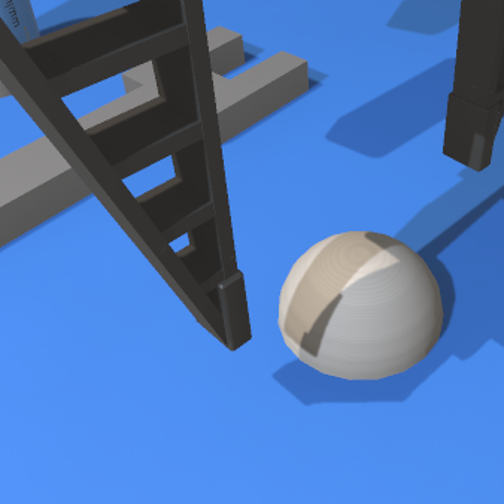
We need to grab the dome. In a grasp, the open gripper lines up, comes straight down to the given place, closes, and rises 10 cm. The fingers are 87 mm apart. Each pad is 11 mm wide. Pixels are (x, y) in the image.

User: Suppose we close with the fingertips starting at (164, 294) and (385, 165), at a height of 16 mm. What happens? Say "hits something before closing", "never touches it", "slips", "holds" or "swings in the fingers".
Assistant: never touches it
